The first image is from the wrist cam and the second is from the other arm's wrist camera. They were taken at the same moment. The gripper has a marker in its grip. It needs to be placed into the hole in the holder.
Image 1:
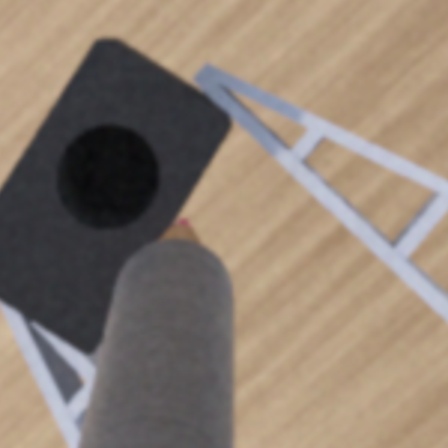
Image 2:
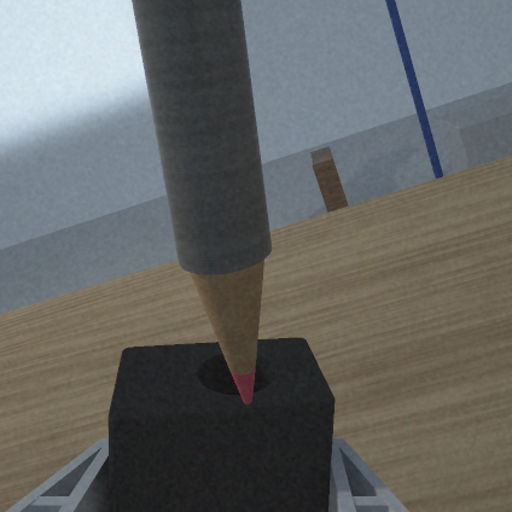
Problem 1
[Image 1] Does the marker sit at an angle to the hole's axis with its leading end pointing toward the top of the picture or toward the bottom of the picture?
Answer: Up
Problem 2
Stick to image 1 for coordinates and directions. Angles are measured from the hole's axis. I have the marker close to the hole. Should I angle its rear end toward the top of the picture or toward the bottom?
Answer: Top
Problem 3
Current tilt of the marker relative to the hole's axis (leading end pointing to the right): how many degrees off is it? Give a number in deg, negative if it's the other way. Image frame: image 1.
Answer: +1
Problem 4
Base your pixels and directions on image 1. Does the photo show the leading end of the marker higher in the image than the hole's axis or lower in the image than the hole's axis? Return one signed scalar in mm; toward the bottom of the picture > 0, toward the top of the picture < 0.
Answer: +7.4
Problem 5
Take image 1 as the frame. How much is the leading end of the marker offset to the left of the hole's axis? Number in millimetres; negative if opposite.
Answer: -13.0
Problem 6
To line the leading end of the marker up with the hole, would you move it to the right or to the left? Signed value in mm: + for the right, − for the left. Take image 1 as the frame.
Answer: -13.0
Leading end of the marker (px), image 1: (183, 222)
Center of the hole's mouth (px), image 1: (108, 176)
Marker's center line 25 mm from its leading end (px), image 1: (176, 278)
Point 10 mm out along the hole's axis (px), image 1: (103, 183)
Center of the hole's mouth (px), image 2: (236, 371)
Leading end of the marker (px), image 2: (248, 401)
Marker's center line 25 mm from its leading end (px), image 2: (230, 288)
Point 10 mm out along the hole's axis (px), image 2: (237, 330)
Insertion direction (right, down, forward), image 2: [-0.03, 0.99, 0.16]
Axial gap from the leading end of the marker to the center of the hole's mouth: 2.4 mm
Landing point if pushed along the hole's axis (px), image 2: (247, 412)
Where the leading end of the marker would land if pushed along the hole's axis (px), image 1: (183, 220)
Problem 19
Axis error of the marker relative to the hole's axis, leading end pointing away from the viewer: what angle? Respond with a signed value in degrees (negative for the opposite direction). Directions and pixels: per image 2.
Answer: +6
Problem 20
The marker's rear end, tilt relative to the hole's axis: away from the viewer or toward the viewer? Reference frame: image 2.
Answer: Toward
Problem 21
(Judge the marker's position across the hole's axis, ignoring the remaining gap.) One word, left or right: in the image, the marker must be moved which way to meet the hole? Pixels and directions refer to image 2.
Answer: left
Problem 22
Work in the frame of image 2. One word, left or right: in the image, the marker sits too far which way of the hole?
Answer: right
